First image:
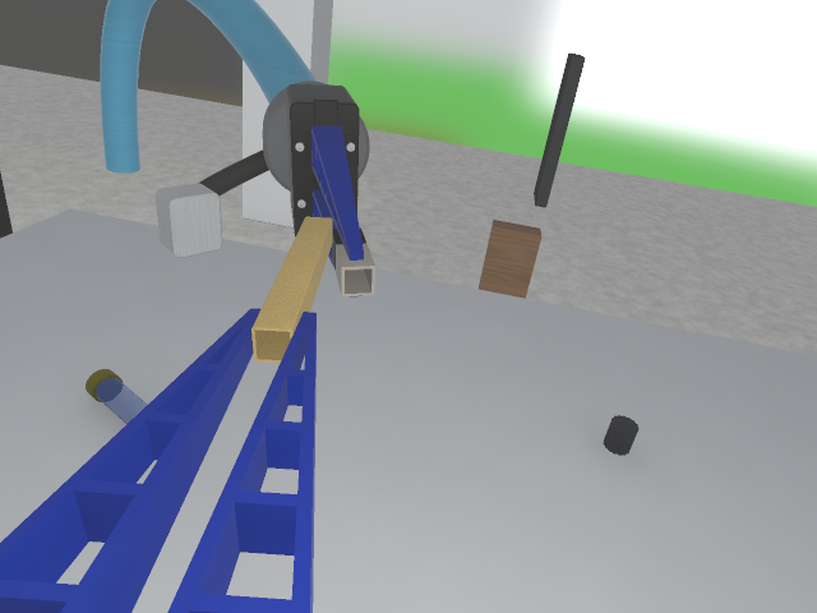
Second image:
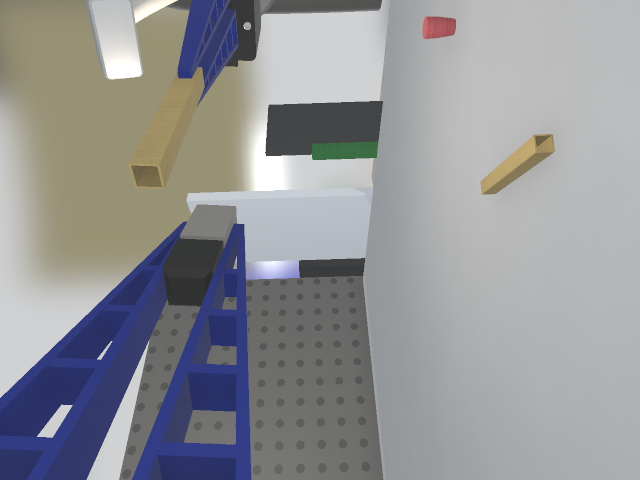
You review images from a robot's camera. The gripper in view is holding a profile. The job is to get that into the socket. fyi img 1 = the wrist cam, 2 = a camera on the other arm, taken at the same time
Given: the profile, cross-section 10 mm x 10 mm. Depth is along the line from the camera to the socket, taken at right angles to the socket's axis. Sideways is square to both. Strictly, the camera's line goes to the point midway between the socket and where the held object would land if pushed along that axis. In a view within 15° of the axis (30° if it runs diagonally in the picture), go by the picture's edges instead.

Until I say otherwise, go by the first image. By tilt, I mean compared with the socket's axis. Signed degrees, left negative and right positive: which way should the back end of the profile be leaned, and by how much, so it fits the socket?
+12°
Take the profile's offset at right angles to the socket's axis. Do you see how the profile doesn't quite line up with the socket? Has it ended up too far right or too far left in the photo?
It's ended up too far left.
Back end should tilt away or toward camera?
away
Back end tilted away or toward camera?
toward
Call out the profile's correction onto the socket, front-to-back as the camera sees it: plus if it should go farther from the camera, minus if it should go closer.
+25.7 mm
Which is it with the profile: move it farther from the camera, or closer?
Move it farther from the camera, 25.7 mm.
